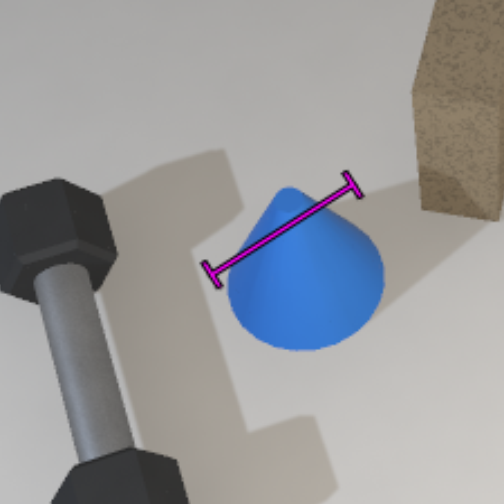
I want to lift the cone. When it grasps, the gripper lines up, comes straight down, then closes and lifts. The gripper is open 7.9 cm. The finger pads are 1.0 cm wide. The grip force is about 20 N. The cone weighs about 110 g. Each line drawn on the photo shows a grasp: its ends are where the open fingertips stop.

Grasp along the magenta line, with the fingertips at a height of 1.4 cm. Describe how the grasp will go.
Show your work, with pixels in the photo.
Open fingertips: (211, 274) and (352, 184)
Way in: clear.
The fingers overlap it by 3.3 cm from their tips.
They meet a corner or a slope.
That's too steep for friction to hold.
Answer: It slips out of the fingers as they lift.
